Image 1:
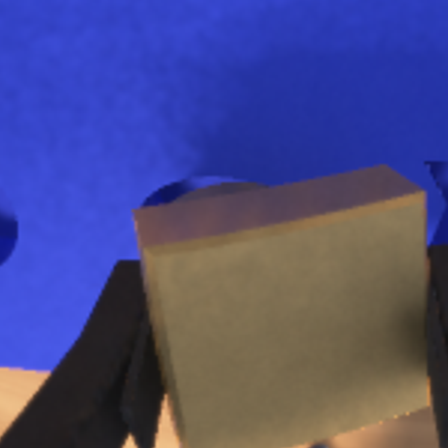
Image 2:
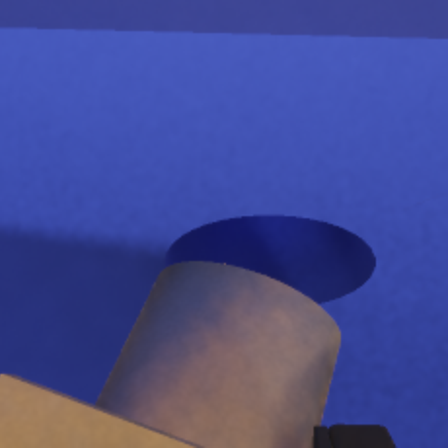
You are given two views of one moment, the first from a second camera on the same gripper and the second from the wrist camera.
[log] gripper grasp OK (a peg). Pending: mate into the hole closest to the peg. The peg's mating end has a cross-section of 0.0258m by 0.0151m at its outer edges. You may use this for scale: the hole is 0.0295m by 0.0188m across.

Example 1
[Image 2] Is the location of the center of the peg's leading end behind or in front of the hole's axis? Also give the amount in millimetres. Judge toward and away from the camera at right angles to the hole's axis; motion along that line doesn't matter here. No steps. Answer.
behind, 2.0 mm
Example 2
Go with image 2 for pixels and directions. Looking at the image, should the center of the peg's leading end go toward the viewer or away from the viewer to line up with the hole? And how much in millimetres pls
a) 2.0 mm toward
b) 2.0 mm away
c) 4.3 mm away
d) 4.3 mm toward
a
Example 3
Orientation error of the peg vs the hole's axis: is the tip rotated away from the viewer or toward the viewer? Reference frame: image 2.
away
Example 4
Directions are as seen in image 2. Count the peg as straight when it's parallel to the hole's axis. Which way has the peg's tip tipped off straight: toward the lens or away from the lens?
Away from the lens, by 4°.
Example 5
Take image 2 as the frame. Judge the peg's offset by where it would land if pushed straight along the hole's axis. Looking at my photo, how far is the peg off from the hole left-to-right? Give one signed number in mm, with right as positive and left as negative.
-3.9 mm
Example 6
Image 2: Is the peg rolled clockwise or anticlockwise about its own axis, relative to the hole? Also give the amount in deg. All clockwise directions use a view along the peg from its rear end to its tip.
0 degrees
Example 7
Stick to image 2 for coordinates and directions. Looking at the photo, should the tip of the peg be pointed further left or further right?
It should be pointed further left.
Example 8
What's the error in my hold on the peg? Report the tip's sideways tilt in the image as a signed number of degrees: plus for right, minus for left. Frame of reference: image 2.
20°
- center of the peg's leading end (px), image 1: [224, 220]
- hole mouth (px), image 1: [211, 221]
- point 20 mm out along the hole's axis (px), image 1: [194, 266]
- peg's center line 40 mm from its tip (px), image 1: [292, 325]
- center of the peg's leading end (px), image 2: [246, 309]
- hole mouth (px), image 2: [269, 263]
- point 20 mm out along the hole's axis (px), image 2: [285, 394]
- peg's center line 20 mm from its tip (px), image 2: [198, 439]
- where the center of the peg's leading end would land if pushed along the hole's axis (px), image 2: [243, 275]
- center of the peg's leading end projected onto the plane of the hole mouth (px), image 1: [228, 208]
